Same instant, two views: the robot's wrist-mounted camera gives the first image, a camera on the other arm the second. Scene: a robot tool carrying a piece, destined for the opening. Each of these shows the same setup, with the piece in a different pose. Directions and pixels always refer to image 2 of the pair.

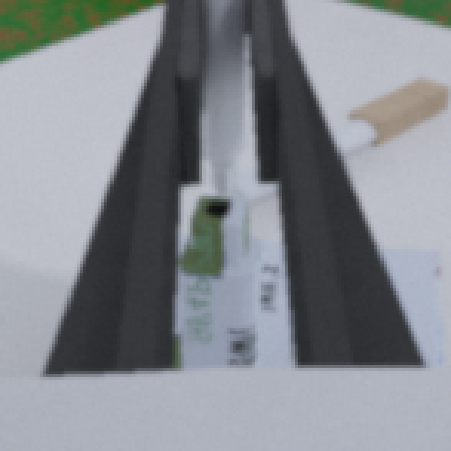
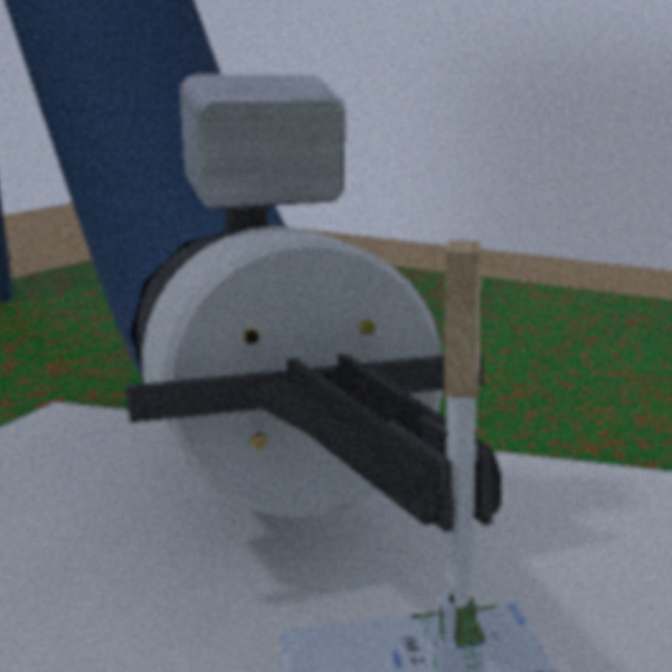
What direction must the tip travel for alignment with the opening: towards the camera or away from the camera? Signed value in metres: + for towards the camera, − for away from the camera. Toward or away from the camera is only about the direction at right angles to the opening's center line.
-0.004

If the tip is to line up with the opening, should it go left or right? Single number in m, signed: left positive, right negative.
0.001

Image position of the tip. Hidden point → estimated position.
(459, 604)

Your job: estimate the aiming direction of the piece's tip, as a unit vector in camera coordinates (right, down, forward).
[-0.06, 0.91, 0.42]

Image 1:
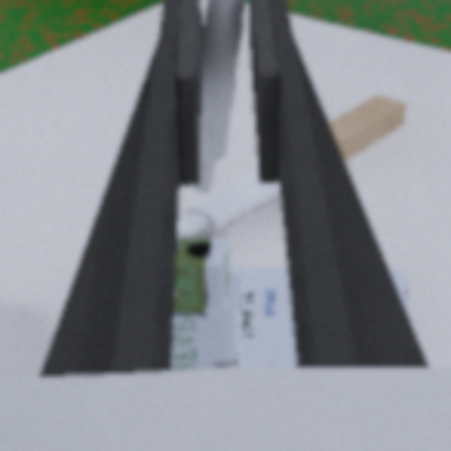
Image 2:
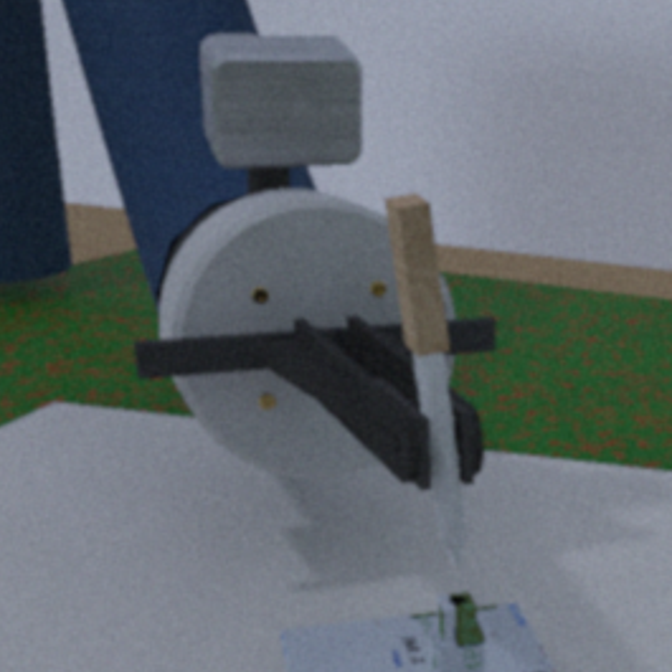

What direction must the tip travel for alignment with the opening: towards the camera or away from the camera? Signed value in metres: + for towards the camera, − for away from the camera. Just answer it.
-0.002

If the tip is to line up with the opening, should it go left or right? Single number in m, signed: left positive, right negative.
0.000

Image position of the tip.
(457, 563)

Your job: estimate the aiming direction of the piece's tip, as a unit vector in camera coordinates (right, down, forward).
[0.07, 0.89, 0.45]

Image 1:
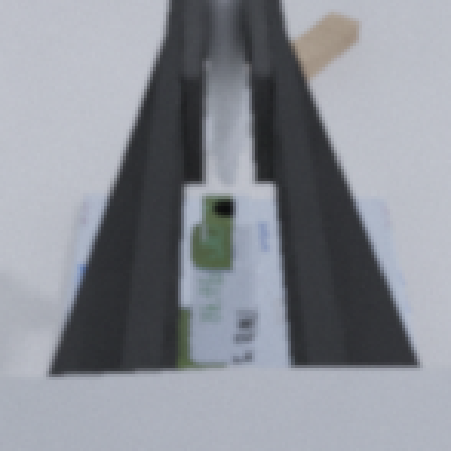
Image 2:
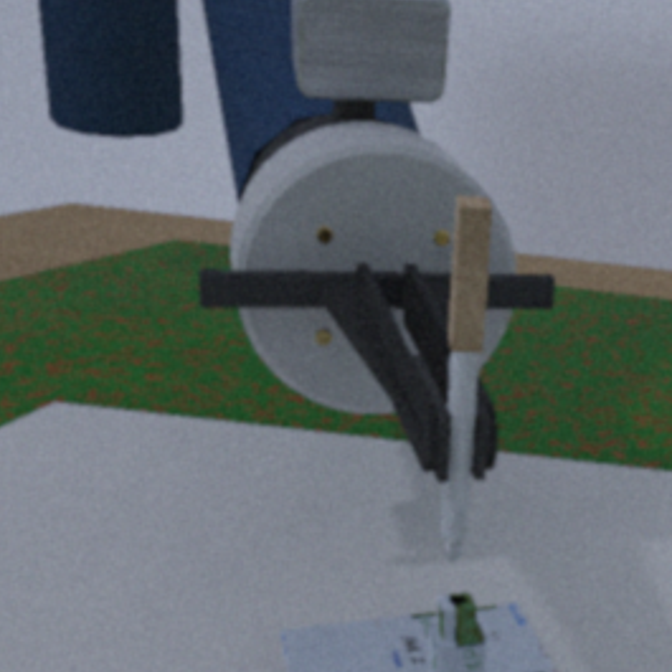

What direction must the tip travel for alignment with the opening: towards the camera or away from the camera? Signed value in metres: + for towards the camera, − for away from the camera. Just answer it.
0.003

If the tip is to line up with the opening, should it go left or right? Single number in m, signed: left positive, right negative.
-0.001

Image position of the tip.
(452, 559)

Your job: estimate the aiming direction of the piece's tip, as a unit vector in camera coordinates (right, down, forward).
[-0.10, 0.90, 0.42]
